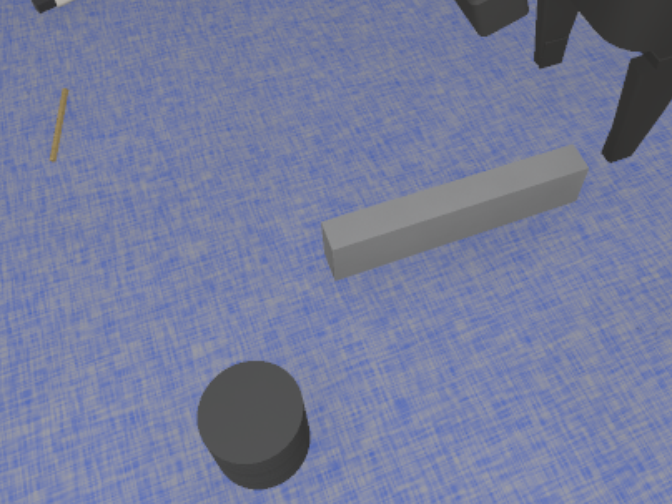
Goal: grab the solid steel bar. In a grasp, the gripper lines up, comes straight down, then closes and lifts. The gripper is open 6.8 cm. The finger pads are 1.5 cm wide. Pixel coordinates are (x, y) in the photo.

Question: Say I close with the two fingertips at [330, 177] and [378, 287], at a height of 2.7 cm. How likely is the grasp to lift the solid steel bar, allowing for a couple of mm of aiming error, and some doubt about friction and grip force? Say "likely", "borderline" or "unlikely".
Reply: borderline
